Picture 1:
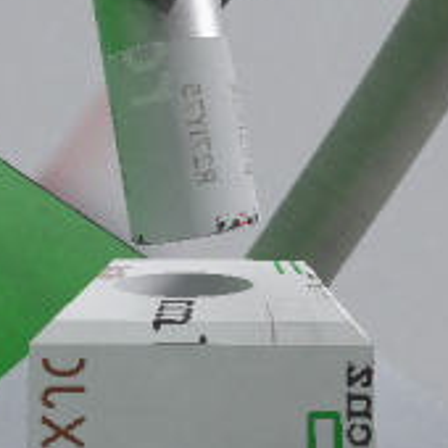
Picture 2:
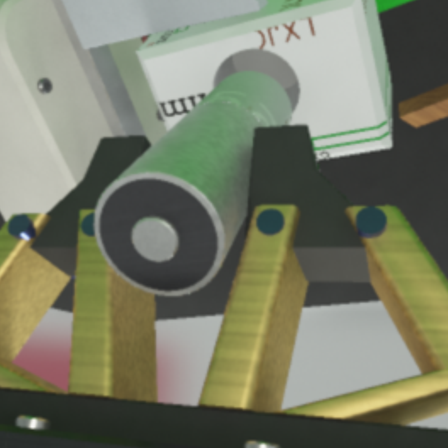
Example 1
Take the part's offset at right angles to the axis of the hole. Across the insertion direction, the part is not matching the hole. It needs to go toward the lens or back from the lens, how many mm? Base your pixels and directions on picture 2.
Toward the lens, 2.1 mm.
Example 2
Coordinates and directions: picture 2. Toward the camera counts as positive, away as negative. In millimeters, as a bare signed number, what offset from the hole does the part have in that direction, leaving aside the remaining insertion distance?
-2.1
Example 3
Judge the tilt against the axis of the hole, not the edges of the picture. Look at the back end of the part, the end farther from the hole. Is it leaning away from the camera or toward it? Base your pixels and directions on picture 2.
Toward it
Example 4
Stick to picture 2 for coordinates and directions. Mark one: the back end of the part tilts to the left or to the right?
left
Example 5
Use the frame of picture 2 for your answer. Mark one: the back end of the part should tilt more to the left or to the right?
right
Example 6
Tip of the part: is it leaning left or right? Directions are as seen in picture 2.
Right.
